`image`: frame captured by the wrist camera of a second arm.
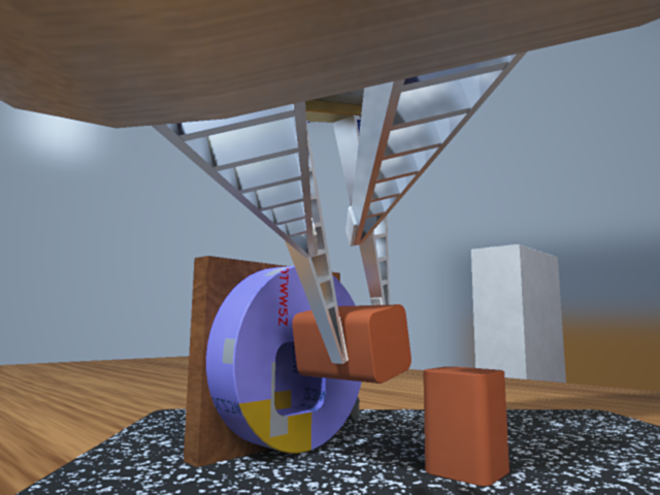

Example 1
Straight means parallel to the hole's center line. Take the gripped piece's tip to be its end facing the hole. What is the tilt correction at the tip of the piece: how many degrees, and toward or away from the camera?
2° away from the camera
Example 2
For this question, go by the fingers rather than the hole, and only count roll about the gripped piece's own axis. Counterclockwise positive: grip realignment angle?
+6°
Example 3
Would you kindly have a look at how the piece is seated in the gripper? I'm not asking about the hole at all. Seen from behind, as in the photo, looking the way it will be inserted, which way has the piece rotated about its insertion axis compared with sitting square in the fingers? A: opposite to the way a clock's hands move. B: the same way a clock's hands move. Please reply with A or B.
B
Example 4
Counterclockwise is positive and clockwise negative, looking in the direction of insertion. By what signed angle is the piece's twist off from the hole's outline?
+11°
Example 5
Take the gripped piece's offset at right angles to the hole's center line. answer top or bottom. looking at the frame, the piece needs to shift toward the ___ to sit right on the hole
bottom
